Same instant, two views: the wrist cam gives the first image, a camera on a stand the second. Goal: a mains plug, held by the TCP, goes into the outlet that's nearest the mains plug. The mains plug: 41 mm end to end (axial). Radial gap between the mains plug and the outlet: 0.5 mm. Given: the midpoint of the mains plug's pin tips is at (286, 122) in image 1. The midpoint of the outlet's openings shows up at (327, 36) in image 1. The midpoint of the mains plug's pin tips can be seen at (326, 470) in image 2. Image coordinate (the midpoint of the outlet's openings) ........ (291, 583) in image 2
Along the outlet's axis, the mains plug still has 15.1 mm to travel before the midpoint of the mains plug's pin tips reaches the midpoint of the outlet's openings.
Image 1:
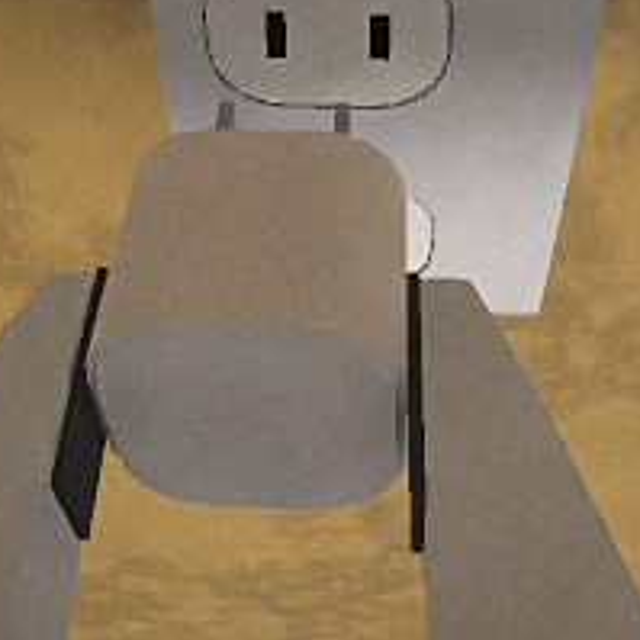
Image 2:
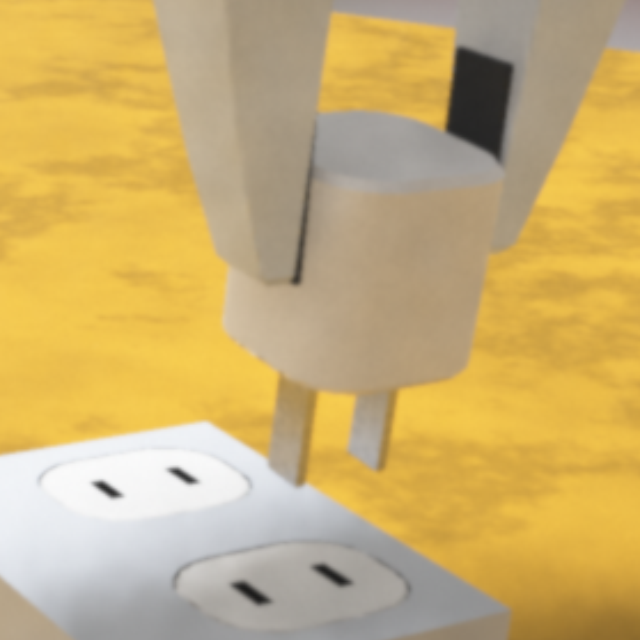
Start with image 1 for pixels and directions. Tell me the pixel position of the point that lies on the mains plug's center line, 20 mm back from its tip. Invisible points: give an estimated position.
(270, 253)
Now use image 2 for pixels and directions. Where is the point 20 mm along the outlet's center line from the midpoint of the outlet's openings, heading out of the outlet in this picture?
(302, 438)
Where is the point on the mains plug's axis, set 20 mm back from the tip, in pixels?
(348, 320)
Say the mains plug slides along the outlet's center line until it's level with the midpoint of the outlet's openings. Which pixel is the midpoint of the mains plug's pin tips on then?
(317, 578)
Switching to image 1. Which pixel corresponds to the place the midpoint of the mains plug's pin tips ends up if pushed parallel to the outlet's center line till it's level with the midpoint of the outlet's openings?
(295, 35)
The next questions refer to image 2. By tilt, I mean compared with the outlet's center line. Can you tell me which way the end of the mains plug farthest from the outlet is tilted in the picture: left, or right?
Right
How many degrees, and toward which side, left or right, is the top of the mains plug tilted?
4 degrees, right
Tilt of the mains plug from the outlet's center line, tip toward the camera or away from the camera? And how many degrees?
4 deg away
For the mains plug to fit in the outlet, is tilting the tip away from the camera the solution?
No
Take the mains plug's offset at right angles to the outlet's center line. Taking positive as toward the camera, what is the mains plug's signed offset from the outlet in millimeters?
-2.2 mm
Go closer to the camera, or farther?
Closer.
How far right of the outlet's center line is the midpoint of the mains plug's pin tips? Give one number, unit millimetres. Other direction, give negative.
+3.3
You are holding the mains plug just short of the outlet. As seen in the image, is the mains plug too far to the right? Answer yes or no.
Yes
